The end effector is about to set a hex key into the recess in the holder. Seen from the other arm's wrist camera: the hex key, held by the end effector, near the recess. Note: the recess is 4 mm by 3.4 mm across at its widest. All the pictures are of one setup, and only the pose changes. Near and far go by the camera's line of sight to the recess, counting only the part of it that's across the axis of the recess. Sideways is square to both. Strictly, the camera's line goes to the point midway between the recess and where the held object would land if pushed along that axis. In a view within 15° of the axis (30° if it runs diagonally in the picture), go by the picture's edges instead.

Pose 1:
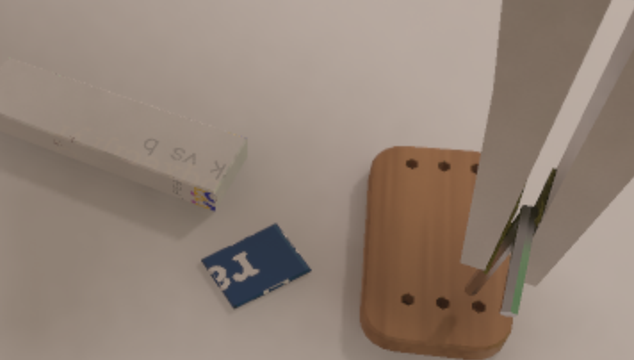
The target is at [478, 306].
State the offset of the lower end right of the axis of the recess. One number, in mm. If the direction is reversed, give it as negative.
-3.7

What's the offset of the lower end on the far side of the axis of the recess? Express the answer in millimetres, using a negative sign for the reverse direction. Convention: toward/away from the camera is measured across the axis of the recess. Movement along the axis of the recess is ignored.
+0.8

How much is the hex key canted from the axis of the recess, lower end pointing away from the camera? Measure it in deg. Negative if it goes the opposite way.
+16
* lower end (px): [470, 290]

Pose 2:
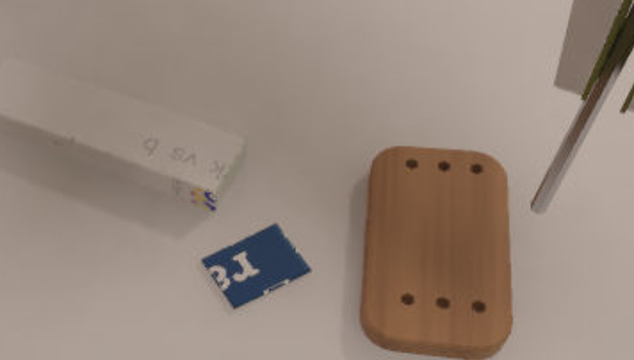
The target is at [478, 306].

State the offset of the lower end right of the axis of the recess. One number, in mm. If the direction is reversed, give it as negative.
+2.2

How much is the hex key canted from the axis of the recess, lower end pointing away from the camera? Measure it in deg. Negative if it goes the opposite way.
-7
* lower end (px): [537, 208]

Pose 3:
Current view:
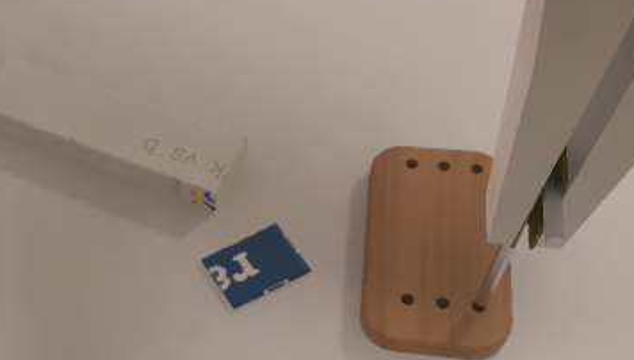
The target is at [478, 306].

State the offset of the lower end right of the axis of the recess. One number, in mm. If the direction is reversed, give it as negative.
0.0

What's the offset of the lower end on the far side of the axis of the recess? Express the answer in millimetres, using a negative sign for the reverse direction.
0.0

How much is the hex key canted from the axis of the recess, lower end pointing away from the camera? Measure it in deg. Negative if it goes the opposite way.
0
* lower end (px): [481, 301]

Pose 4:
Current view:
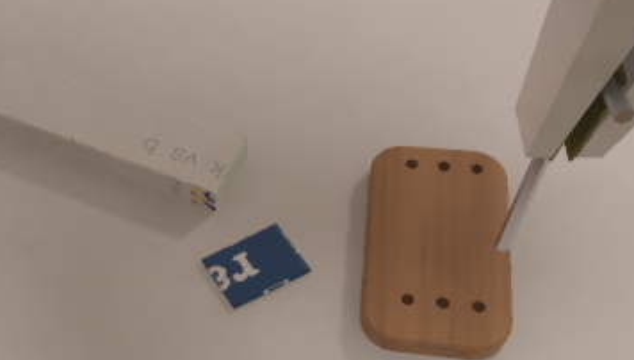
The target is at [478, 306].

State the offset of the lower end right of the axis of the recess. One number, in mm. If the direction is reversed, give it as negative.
-1.3

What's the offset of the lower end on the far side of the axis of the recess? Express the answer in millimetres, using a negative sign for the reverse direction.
+3.2

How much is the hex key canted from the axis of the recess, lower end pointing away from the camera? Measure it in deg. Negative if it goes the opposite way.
-8
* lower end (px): [501, 246]

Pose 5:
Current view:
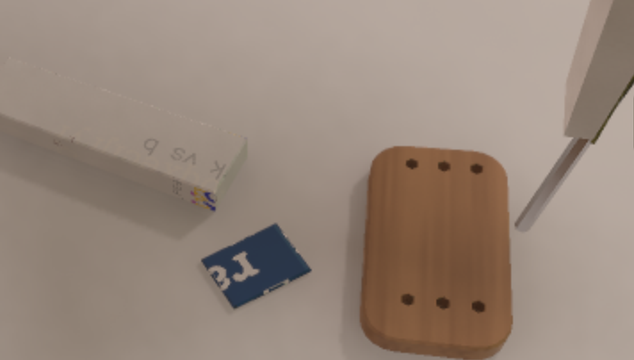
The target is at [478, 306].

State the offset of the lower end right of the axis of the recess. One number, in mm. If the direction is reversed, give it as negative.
+0.9

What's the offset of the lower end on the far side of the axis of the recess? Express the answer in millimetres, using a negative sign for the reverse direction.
+1.3

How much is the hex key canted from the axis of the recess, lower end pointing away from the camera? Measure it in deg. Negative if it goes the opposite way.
-7
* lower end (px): [521, 227]
